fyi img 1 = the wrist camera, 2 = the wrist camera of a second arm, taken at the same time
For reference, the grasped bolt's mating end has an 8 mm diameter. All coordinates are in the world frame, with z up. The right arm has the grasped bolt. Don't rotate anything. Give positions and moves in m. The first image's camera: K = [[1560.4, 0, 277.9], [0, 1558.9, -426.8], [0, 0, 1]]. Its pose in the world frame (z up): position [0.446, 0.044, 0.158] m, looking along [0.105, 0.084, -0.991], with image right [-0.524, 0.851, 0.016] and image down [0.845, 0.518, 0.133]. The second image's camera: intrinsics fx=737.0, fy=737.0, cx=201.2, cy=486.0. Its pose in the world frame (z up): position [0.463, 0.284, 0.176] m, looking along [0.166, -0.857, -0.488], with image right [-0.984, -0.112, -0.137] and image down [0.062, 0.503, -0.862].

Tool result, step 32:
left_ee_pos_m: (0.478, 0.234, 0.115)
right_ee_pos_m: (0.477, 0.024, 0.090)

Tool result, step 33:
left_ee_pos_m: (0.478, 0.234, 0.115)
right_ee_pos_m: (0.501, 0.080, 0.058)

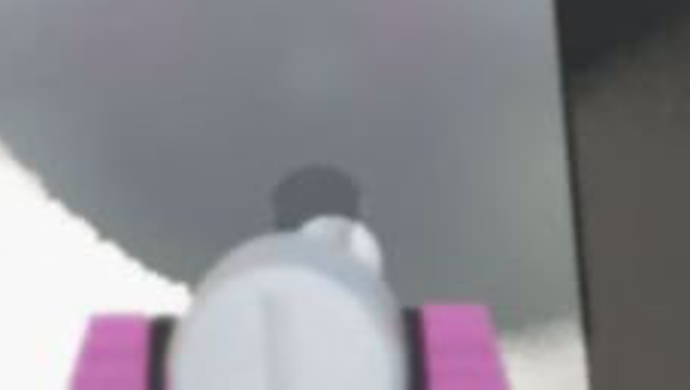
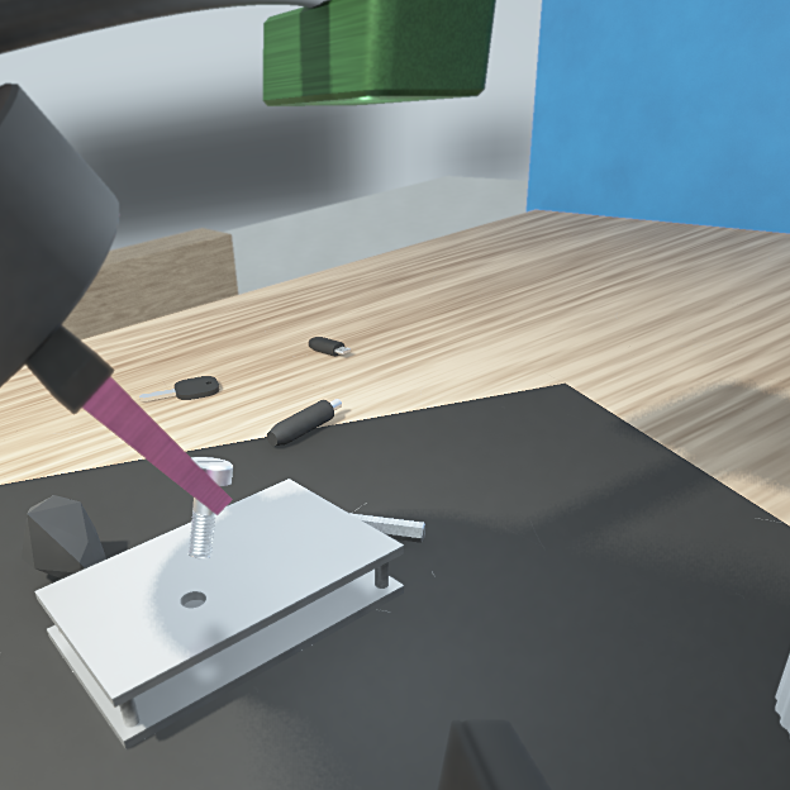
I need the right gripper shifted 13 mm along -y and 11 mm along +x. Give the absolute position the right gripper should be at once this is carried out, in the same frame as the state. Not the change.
(0.512, 0.067, 0.058)
